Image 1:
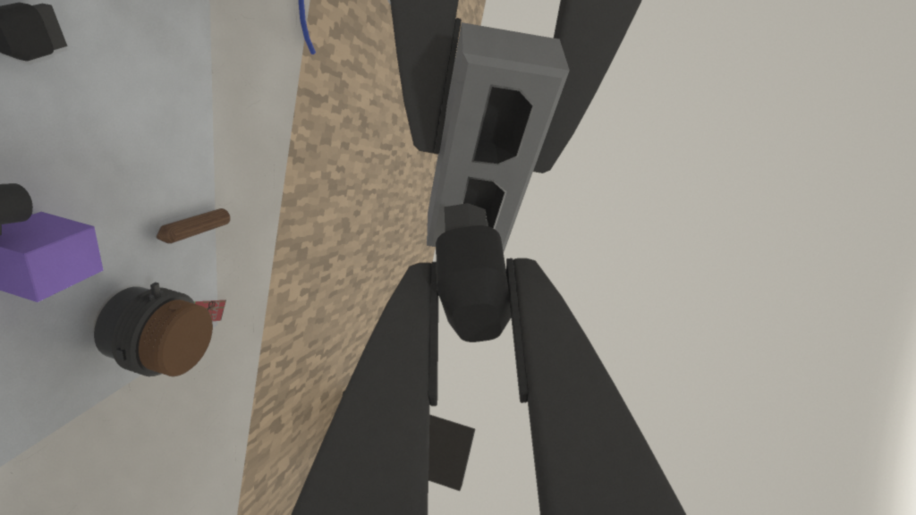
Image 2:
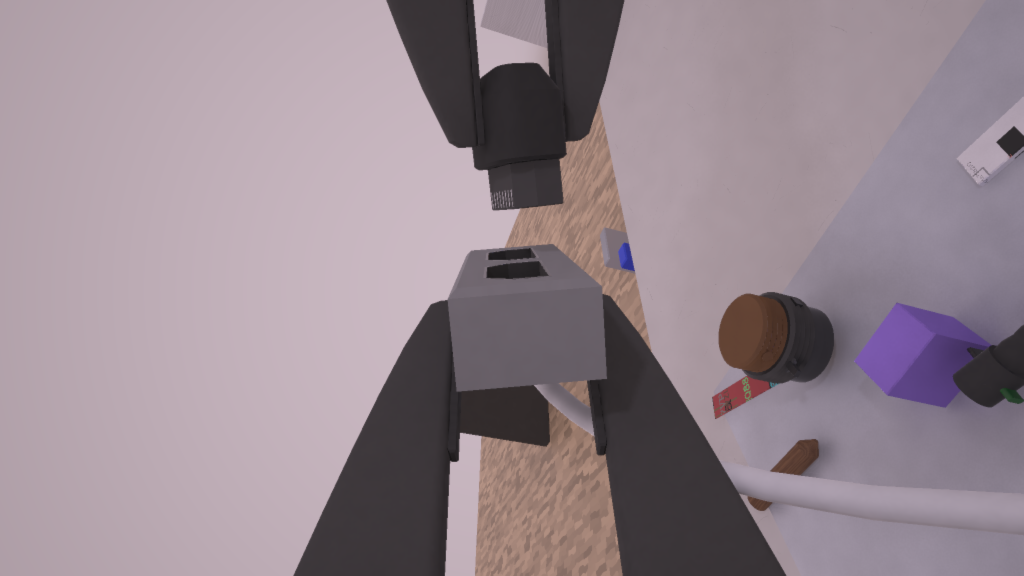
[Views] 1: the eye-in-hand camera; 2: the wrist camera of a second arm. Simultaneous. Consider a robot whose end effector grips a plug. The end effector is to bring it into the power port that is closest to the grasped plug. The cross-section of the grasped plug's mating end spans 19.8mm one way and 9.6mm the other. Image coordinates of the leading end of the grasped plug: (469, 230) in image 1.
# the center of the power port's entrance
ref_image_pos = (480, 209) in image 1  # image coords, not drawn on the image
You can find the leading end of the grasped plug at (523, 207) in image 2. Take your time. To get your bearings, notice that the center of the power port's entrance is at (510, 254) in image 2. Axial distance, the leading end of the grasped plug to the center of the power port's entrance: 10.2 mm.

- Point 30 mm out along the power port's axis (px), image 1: (486, 297)
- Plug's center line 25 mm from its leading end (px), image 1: (476, 311)
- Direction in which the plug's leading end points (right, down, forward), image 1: [-0.05, -0.76, 0.65]
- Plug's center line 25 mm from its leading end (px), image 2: (510, 88)
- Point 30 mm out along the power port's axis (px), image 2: (499, 115)
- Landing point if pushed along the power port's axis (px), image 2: (527, 253)
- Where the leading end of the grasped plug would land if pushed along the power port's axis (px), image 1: (468, 203)

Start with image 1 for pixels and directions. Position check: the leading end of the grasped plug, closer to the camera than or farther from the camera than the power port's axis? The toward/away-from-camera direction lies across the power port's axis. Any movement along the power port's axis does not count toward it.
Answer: Closer

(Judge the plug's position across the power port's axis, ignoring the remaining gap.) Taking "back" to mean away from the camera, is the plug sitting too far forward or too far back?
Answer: too far forward

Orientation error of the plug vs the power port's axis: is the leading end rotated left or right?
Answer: Left

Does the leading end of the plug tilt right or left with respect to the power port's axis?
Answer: Left

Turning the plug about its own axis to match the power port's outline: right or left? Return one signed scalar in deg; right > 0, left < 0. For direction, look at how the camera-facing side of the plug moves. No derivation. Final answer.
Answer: 20

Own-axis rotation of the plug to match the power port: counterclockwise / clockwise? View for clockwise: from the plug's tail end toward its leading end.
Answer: Clockwise
